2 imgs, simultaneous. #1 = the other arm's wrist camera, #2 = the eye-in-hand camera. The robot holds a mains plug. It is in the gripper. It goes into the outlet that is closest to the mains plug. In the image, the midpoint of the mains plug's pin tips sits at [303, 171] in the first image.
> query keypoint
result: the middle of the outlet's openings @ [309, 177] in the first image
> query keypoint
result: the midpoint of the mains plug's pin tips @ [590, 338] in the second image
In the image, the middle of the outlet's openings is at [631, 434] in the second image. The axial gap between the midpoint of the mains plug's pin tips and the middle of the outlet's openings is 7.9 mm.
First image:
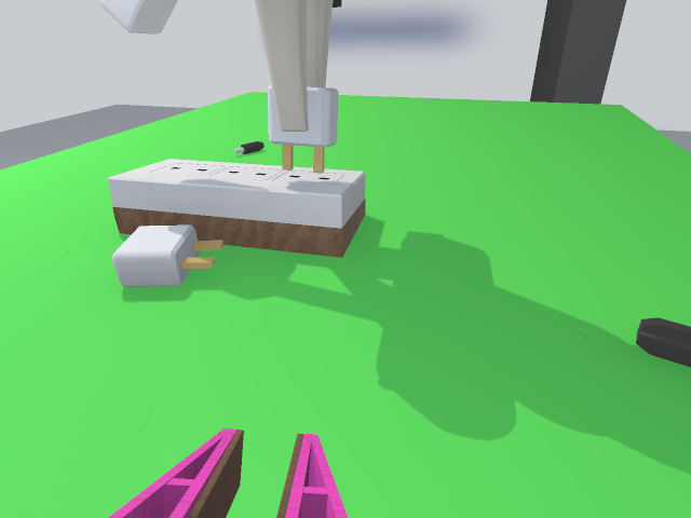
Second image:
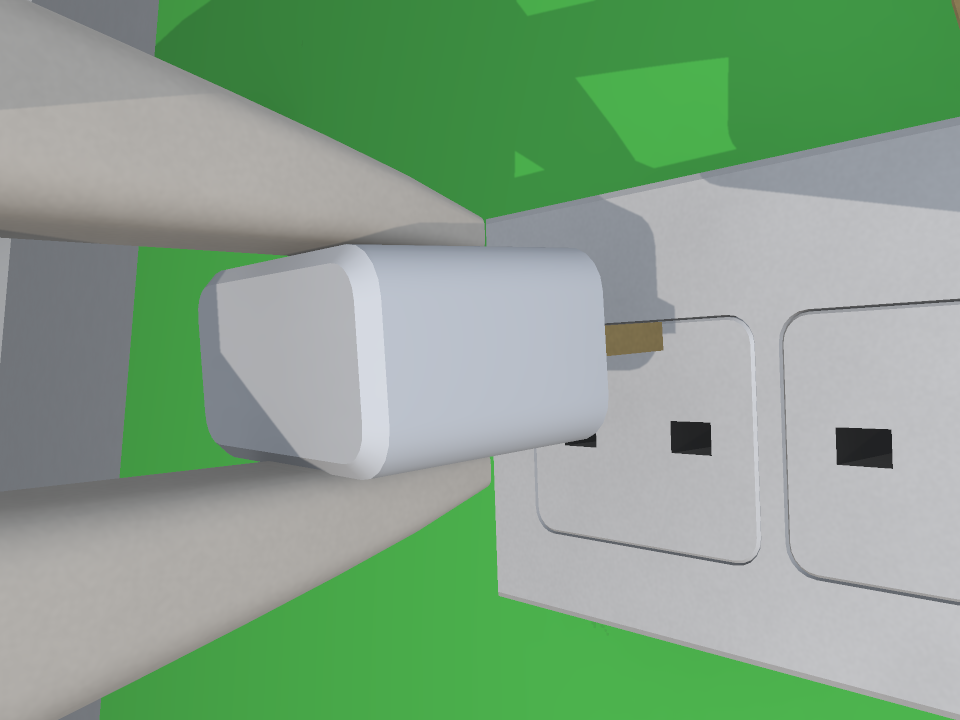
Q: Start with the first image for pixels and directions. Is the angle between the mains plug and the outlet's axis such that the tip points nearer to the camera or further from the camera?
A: nearer
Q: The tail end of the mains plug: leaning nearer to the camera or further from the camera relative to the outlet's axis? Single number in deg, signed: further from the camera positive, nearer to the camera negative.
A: 2
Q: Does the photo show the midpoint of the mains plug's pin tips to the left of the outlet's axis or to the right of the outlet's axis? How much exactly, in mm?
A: 4.2 mm left
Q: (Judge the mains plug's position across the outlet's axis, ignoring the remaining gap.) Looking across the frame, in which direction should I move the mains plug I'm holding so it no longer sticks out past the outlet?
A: To the right.
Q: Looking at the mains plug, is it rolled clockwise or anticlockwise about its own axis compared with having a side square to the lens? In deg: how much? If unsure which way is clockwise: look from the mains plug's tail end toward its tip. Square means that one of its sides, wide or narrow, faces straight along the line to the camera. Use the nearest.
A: 20° clockwise
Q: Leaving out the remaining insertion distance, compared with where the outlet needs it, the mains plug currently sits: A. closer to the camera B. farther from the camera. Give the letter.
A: A
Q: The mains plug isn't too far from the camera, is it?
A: No, it isn't.
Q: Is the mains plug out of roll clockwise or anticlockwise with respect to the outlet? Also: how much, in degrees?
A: 1° clockwise
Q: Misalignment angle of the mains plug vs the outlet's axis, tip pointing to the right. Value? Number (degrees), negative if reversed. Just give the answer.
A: -2
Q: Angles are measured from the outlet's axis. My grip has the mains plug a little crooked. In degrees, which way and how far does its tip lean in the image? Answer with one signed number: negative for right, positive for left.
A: 2°
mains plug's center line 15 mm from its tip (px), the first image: [303, 148]
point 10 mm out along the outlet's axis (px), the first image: [308, 163]
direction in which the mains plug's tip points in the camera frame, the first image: [-0.04, 0.94, 0.35]
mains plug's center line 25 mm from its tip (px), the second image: [461, 349]
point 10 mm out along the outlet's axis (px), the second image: [589, 440]
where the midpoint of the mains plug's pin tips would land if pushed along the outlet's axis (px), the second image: [623, 338]
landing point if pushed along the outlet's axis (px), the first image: [303, 182]
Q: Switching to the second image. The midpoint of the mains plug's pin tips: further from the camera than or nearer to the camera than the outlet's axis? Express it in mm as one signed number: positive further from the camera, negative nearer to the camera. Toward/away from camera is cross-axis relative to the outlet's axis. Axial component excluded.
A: 0.1
